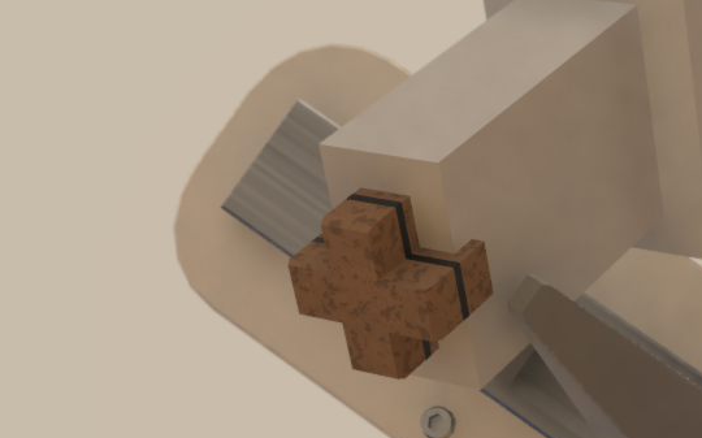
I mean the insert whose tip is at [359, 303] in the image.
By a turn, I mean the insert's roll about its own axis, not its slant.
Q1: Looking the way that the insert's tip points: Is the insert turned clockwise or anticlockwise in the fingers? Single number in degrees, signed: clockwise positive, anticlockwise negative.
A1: 26

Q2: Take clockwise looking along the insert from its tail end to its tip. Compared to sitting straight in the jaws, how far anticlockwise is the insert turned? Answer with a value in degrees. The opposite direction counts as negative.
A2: -26

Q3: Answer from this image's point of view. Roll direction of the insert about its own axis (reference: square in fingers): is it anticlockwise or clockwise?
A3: Anticlockwise
